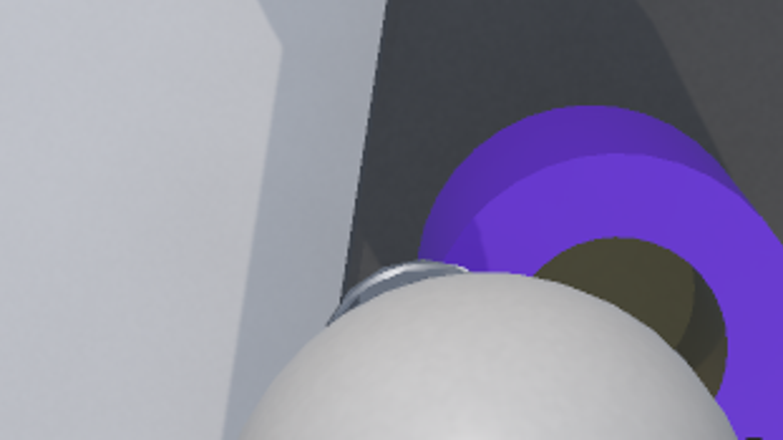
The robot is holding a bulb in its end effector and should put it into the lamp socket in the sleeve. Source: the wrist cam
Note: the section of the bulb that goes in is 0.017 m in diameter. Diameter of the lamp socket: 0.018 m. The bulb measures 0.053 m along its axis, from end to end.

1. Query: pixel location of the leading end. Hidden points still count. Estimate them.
(422, 366)
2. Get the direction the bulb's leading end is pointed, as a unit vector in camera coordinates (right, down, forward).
[-0.13, 0.01, 0.99]
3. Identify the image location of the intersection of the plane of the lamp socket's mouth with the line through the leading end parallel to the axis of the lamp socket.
(420, 339)
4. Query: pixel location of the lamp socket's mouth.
(616, 348)
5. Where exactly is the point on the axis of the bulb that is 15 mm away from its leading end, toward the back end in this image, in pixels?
(444, 433)
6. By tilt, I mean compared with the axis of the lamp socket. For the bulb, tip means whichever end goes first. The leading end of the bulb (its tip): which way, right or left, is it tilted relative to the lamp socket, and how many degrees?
Left, 4.5°
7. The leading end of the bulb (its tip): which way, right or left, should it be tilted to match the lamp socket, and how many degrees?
Right, 4.5°
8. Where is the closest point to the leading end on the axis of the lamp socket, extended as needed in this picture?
(627, 376)
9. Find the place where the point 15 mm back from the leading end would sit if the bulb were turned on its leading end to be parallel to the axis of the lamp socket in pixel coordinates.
(427, 434)
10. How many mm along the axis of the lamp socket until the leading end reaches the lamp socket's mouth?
6.9 mm
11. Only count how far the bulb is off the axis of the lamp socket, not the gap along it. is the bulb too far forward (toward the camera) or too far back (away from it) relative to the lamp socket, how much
too far forward, 4.6 mm
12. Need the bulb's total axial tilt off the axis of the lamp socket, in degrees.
4.6°
